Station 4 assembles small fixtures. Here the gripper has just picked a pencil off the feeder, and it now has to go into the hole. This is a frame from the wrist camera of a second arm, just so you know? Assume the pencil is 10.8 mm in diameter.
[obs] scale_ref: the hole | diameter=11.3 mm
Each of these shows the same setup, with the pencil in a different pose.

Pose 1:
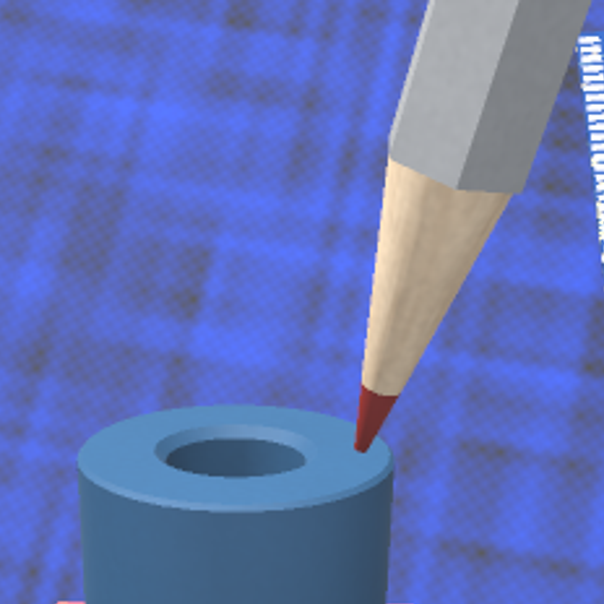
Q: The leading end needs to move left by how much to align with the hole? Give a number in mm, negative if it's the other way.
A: 10
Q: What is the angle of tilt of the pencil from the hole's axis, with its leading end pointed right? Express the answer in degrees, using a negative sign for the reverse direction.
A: -13
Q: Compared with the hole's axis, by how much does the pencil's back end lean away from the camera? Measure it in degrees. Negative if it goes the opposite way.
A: -11
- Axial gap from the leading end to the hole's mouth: 0 mm

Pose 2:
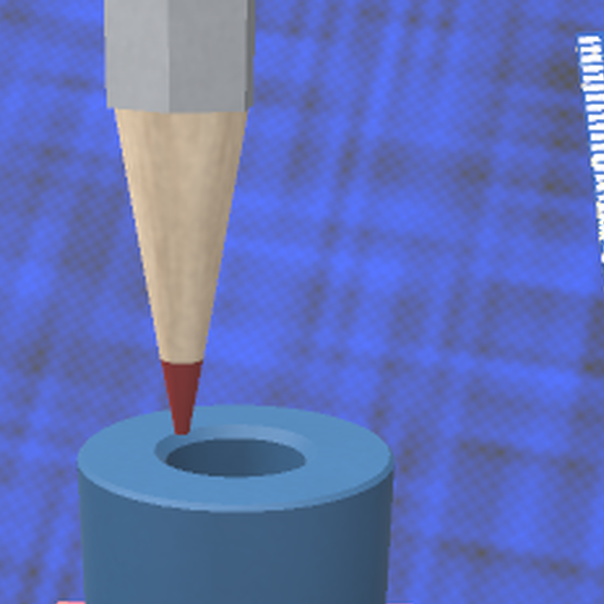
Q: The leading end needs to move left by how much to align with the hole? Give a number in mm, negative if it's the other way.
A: -4
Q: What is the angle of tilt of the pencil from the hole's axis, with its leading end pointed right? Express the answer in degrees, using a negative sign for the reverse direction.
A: -1
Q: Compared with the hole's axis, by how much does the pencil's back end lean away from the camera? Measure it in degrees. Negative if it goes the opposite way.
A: 0
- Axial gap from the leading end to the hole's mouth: 3 mm

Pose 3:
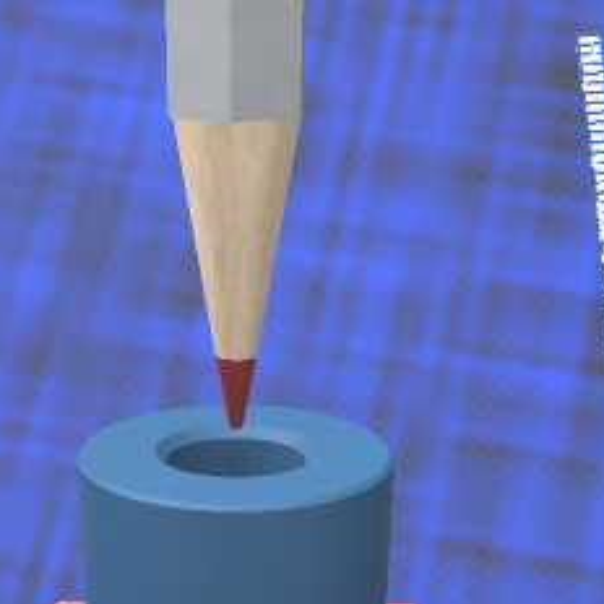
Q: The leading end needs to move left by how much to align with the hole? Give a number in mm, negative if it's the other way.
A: 0
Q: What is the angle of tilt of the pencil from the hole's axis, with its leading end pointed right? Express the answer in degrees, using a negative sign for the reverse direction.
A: 0
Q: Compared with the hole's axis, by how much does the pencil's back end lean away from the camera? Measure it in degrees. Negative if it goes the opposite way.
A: 0
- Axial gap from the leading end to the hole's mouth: 2 mm
